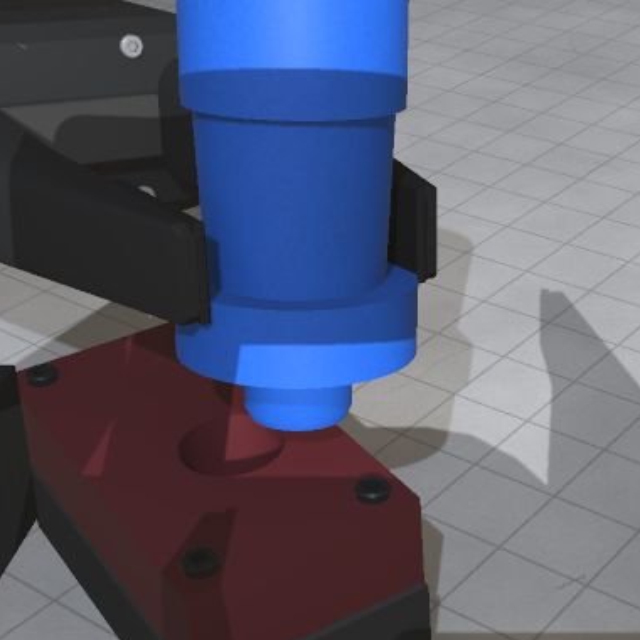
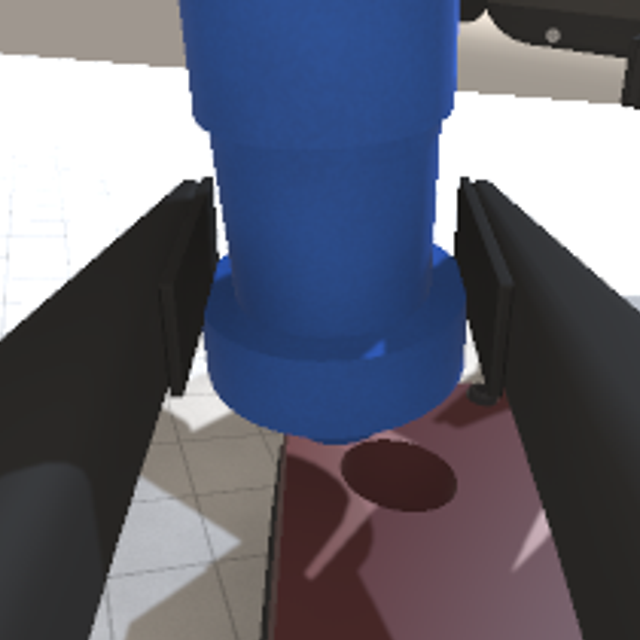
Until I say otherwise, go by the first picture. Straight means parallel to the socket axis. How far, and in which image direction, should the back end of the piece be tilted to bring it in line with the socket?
5.5° to the left

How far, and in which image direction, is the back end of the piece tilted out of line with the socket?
5.5° to the right

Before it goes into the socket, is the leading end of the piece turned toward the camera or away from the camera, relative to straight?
toward

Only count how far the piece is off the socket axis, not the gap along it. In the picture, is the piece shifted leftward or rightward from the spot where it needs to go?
It's shifted rightward.

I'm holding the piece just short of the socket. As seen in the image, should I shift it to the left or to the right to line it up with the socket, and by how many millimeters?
To the left, 11.8 mm

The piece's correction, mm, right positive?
-11.8 mm
